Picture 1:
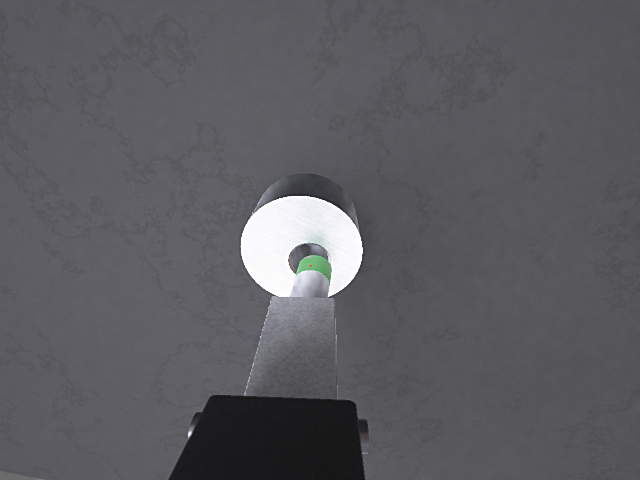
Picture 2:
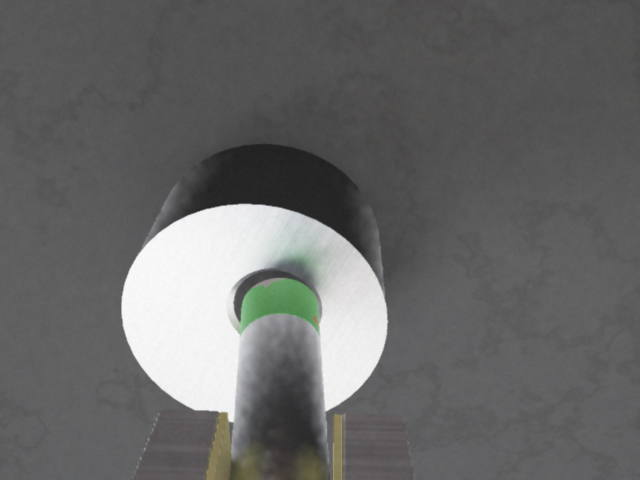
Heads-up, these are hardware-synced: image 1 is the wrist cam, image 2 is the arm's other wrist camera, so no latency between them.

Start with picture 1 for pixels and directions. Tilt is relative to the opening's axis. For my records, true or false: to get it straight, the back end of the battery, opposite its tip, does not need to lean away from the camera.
True

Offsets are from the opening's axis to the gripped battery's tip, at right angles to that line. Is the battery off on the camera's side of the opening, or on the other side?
the other side

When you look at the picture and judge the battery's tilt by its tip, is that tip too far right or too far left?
The tip is too far right.

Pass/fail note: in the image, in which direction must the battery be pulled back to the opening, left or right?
Left
